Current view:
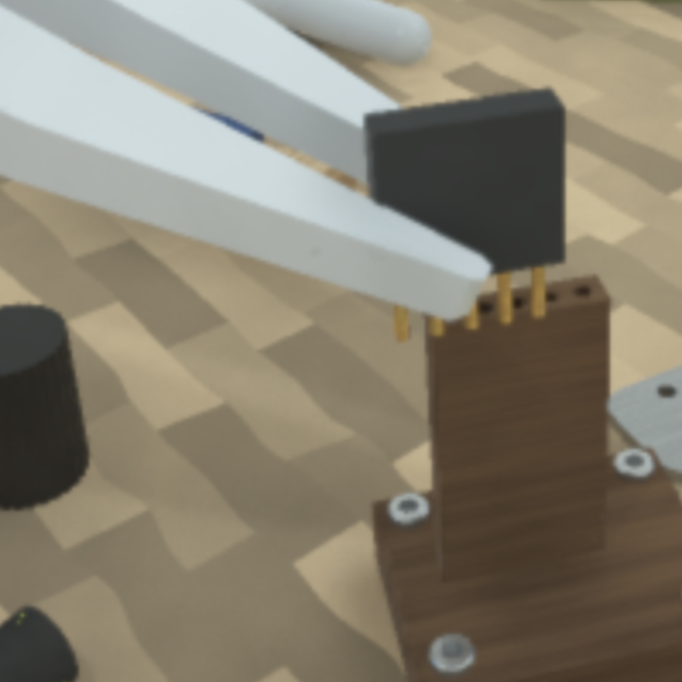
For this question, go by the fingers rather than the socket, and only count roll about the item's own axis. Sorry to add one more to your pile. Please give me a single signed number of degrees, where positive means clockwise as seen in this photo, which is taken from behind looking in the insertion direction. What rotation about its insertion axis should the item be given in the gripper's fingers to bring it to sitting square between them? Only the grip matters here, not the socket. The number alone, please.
30
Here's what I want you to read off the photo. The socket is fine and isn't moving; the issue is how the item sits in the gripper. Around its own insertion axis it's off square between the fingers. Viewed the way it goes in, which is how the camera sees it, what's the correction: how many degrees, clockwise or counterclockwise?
30 degrees clockwise
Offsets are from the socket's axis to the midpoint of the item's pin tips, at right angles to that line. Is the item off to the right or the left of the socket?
It's off to the left.
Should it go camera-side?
No.
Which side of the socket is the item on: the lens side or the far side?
the lens side
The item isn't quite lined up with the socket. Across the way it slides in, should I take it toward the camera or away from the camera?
away
